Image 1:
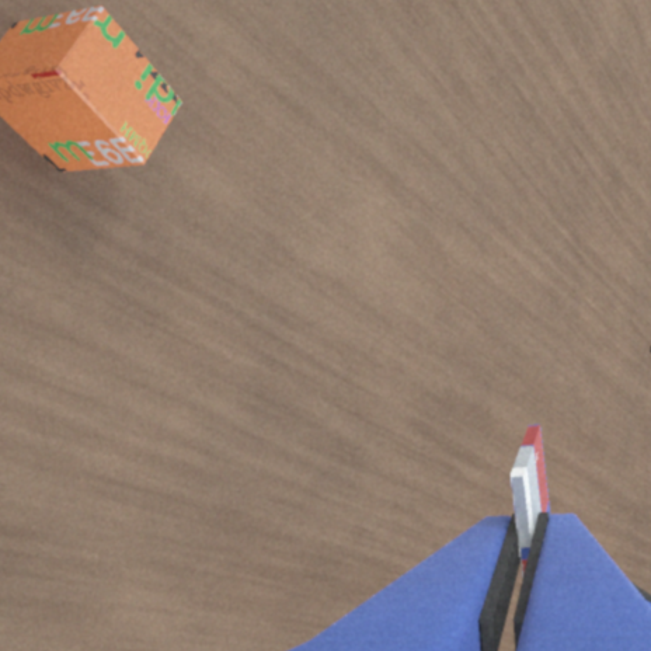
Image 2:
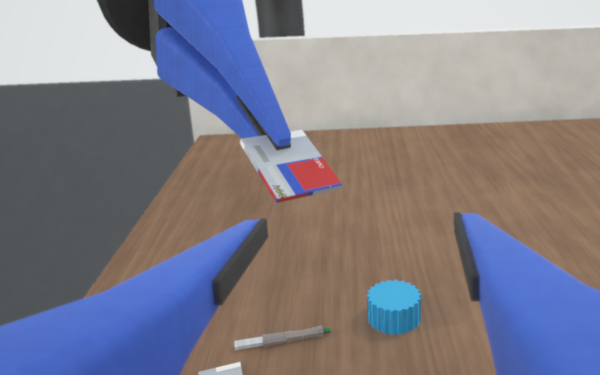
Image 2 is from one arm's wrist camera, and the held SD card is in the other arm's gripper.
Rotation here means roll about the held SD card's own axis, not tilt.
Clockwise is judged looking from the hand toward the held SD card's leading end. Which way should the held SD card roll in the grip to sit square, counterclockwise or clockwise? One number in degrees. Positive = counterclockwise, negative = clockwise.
-3
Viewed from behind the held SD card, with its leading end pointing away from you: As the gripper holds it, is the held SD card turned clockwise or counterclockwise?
counterclockwise
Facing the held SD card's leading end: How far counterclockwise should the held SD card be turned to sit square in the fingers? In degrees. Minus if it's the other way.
3
